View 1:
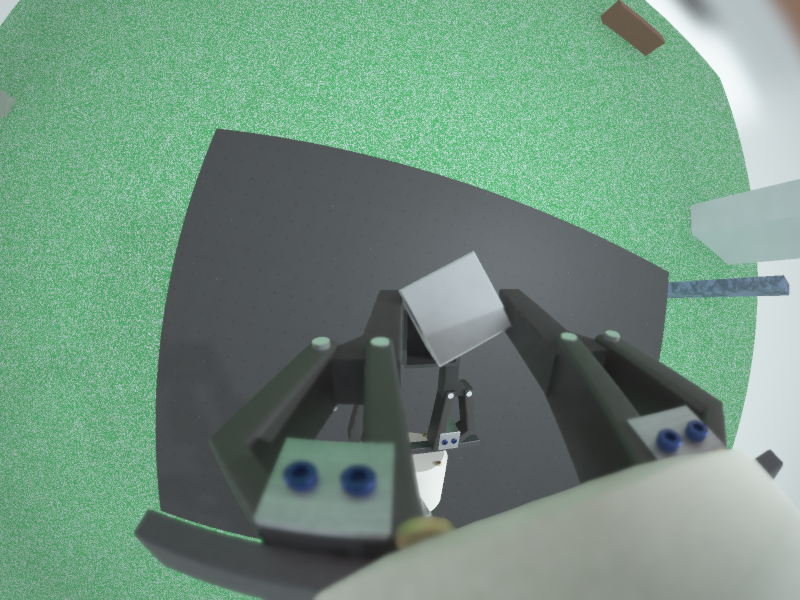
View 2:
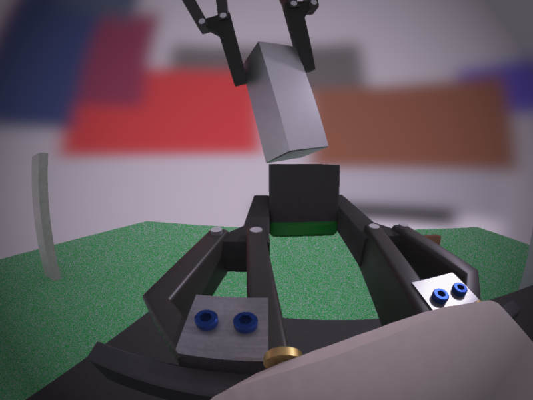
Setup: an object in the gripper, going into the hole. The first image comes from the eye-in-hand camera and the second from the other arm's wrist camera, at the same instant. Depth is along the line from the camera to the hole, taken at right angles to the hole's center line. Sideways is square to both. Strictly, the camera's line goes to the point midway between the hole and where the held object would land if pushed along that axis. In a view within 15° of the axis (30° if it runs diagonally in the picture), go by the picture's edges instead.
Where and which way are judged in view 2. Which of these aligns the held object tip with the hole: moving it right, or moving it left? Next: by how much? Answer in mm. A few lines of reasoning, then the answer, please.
Tip at [296, 155], hole at [300, 164]
Gap along the axis ≈ 5.7 mm
Pushed straight in, it lands at [296, 163]
Its miss has a component of 3.9 px left
Scale that way ≈ 1.61 px/mm
Offset = 3.9 / 1.61 = 2.4 mm
Answer: Right, 2.4 mm
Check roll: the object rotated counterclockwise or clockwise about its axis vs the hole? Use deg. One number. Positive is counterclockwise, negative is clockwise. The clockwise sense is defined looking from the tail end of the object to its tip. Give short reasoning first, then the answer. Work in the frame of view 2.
Across its tip, its midline runs from [277, 158] to [313, 152]
Matched to the hole, that would run from [275, 160] to [317, 150]
So it's rolled about 28° counterclockwise
Answer: 28
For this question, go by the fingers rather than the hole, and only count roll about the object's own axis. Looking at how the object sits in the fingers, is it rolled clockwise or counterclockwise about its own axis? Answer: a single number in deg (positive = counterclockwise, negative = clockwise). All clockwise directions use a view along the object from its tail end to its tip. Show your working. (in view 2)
Across its tip, its midline runs from [277, 158] to [313, 152]
Square in the fingers, that would run from [275, 160] to [317, 150]
So it's rolled about 28° counterclockwise
Answer: 28
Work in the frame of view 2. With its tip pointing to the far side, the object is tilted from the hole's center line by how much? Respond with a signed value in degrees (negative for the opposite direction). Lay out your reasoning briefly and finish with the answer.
If it were straight, the object would be seen about 92° from end-on
It's seen about 97° from end-on
Its tail end leans 97 - 92 = 5° to the far side, so its tip points to the near side
Answer: -5
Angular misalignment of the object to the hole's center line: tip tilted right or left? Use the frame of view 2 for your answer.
Right
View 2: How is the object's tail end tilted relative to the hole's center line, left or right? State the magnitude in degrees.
Left, 14°
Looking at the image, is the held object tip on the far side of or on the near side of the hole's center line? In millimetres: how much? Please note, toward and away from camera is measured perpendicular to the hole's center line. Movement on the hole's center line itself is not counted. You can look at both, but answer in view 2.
Far side, 17.4 mm
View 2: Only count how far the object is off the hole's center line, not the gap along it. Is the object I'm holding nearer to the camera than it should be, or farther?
It's farther than it should be.
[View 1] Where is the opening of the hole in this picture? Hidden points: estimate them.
[432, 338]
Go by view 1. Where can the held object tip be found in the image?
[436, 311]
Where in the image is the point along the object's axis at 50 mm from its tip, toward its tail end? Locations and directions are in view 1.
[447, 310]
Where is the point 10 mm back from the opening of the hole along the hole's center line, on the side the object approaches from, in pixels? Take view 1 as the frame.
[437, 341]
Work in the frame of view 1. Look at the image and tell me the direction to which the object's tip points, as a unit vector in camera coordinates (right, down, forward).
[0.02, 0.05, 1.00]
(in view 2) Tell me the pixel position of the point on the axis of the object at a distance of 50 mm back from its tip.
[278, 88]
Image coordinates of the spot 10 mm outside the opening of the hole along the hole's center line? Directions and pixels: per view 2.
[300, 146]
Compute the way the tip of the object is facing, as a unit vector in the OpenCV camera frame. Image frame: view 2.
[0.24, 0.97, 0.04]
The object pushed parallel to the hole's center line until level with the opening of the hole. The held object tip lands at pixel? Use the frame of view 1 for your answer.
[433, 310]
